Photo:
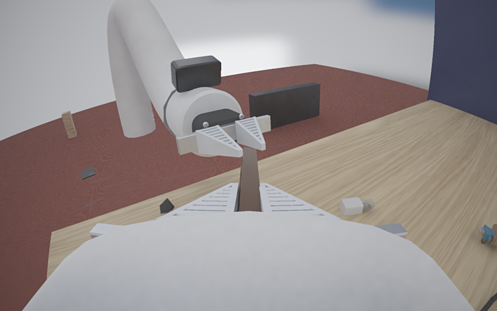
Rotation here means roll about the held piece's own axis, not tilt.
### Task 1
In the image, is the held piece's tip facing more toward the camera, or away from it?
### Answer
Away
